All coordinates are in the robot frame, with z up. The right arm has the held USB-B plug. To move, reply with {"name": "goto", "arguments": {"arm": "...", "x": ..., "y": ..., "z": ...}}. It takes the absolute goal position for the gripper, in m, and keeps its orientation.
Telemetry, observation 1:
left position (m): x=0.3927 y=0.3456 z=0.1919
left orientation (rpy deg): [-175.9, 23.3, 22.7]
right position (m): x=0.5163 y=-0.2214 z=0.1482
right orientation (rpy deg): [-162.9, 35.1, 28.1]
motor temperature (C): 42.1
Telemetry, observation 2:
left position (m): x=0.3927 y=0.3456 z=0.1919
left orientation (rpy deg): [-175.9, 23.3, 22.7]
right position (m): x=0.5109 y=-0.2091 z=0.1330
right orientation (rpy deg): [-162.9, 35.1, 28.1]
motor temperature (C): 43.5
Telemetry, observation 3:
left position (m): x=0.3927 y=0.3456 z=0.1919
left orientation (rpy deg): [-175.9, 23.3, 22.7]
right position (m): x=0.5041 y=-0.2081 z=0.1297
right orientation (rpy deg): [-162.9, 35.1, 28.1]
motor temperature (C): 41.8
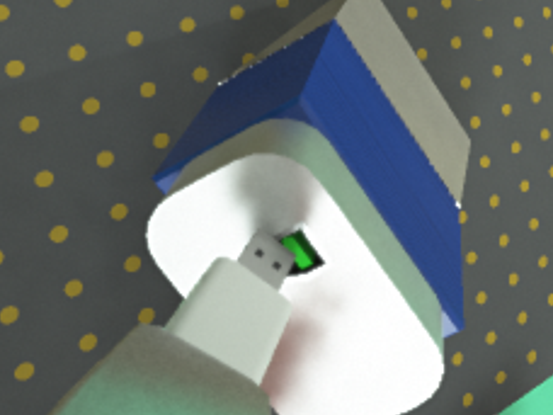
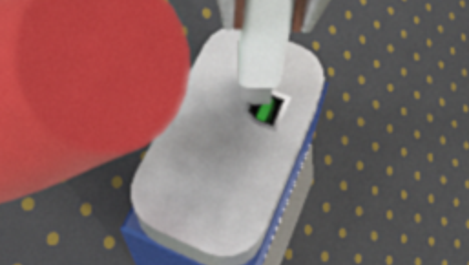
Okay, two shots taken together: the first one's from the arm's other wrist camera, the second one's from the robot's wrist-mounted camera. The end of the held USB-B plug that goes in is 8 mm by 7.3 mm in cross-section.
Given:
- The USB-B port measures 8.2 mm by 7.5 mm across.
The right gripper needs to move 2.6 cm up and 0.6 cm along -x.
{"name": "goto", "arguments": {"arm": "right", "x": 0.4981, "y": -0.2081, "z": 0.1557}}
